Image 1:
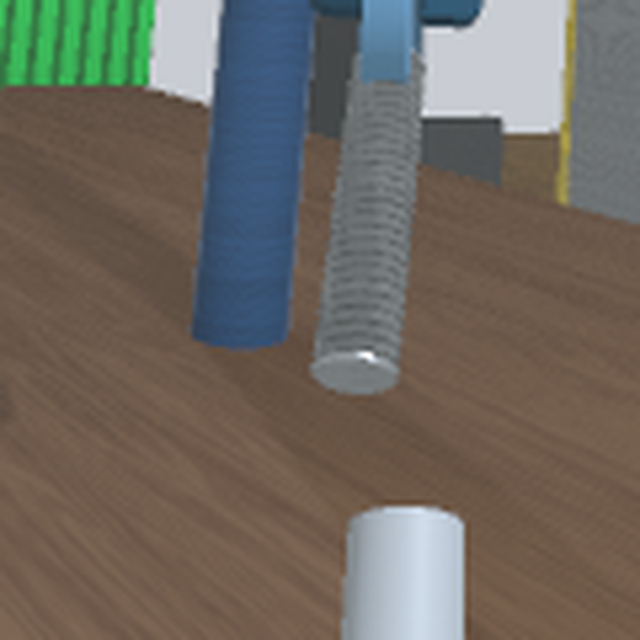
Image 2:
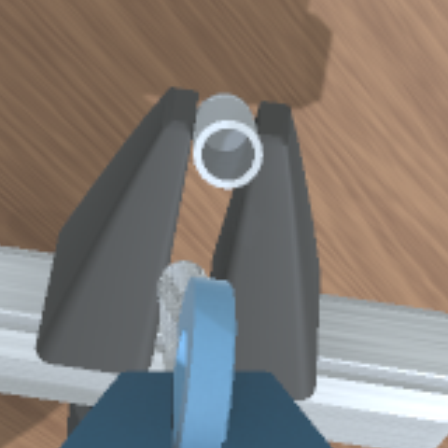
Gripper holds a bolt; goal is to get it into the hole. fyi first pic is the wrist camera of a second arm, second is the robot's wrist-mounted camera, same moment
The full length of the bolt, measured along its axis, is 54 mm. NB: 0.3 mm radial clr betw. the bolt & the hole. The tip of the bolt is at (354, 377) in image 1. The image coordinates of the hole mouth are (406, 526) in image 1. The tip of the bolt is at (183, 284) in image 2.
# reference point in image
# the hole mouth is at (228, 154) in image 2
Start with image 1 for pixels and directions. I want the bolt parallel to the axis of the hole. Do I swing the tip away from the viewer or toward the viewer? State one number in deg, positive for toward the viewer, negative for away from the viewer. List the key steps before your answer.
Tip at (354, 377)
30 mm back along its center line: (387, 82)
If it were straight, that would be at (373, 78)
The difference has a component of 2.6 px away from the viewer
At about 5.23 px/mm, that's 2.6 / 5.23 = 0.5 mm
Its tail end leans asin(0.5 / 30) = 1° that way, so its tip points toward the viewer
Final answer: -1

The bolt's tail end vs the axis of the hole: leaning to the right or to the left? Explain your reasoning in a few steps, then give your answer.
Tip at (354, 377)
30 mm back along its center line: (387, 82)
If it were straight, that would be at (373, 78)
The difference has a component of 14.4 px to the right
At about 9.59 px/mm, that's 14.4 / 9.59 = 1.5 mm
Its tail end leans asin(1.5 / 30) = 3° that way, so its tip points to the left
Final answer: right

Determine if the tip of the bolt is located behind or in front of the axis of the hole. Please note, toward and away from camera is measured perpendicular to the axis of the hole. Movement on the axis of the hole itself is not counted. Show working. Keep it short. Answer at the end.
Image 1: tip at (354, 377), hole at (406, 526)
Image 2: tip at (183, 284), hole at (228, 154)
Let g be the gap along the axis, d the offset away from image 1's camera, and s the offset to the right in image 1
s ≈ -5.4 mm
In image 1 it looks 11.2 mm out along the axis: 0.96 g - 0.28 d - 0.01 s = 11.2
In image 2 it looks 19.0 mm out along the axis: 0.21 g - 0.95 d + 0.21 s = 19.0
Solving: g = 5.8 mm, d = -19.9 mm
Final answer: in front
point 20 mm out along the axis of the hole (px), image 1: (413, 315)
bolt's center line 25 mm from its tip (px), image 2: (190, 343)
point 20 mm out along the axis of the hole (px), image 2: (232, 184)
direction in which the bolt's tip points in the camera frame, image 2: [-0.05, -0.06, 1.00]
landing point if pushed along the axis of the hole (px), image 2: (183, 272)
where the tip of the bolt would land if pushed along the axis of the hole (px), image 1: (349, 450)
